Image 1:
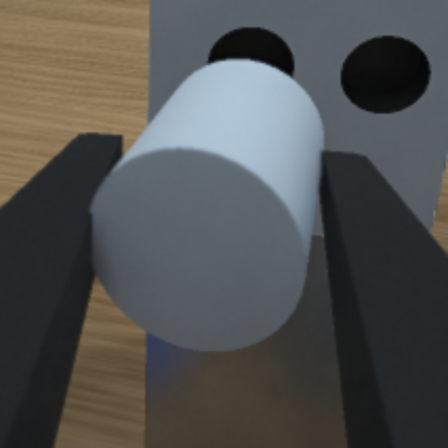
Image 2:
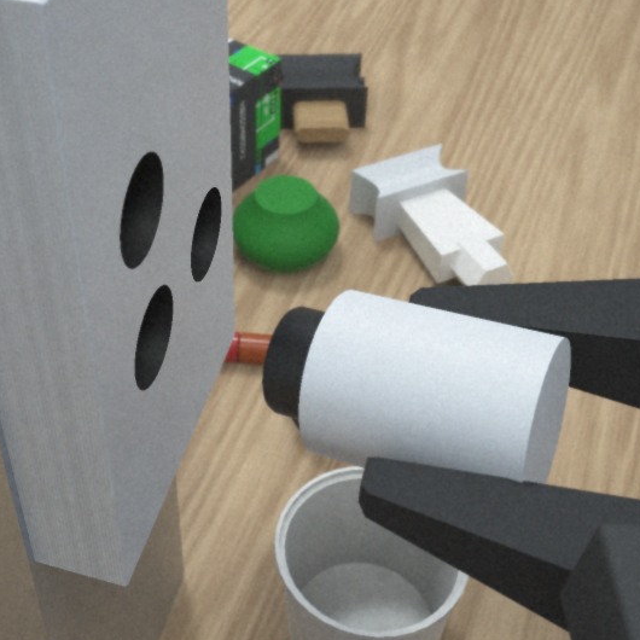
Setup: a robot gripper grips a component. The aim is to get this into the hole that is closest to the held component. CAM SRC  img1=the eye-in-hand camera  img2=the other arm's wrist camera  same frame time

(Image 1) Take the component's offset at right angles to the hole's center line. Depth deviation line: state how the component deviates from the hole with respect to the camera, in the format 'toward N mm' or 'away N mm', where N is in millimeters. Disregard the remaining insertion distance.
toward 2 mm
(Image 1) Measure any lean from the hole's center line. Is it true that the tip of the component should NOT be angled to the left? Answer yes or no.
no
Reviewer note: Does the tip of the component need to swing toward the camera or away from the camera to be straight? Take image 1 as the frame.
The tip needs to swing 9° toward the camera.
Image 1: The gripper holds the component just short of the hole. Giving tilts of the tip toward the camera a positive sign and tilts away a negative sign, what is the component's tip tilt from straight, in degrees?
-9°
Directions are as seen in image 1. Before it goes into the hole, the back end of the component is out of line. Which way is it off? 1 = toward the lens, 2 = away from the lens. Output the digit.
1
